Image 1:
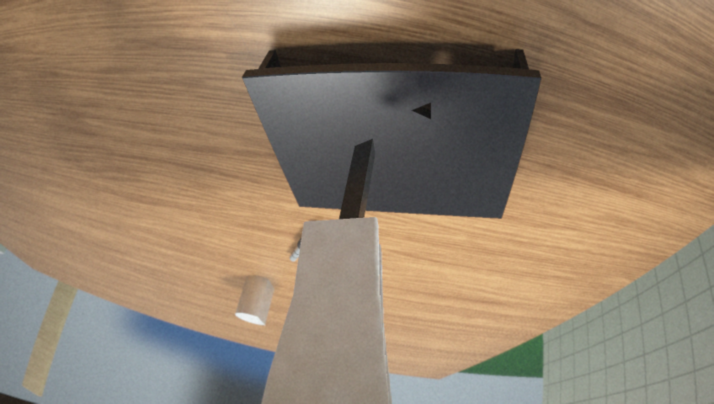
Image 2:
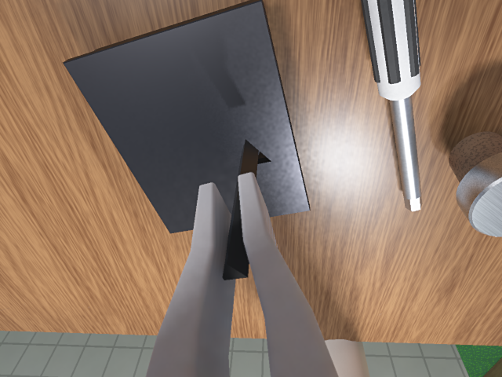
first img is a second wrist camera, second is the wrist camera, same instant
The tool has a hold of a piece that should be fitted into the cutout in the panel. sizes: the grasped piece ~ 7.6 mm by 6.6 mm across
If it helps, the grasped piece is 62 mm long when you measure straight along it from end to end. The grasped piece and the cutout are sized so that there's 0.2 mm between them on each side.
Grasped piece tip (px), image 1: [367, 146]
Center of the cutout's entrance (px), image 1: [424, 110]
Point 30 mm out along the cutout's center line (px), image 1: [419, 176]
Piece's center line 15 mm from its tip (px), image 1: [360, 182]
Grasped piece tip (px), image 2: [248, 147]
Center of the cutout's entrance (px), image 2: [262, 159]
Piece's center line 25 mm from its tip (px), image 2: [243, 186]
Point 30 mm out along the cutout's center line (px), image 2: [260, 199]
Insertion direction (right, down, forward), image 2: [0.06, -0.63, 0.78]
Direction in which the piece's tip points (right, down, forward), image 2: [0.06, -0.63, 0.77]
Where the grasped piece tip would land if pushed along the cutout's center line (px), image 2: [250, 127]
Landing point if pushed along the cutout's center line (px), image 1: [374, 111]

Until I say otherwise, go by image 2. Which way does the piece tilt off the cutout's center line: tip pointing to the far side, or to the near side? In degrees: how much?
0 degrees

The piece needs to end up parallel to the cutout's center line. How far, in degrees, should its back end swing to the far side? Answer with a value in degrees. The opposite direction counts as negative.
0

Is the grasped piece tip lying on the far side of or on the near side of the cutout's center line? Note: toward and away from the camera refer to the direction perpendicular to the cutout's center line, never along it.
Near side

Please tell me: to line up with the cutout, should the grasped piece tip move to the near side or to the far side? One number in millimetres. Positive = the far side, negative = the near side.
16.7

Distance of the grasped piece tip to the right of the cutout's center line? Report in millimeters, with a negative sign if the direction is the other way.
-6.5

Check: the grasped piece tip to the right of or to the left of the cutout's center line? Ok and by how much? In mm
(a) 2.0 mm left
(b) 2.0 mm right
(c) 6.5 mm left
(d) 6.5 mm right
c

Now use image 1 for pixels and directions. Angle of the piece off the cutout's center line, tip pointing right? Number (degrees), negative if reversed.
0
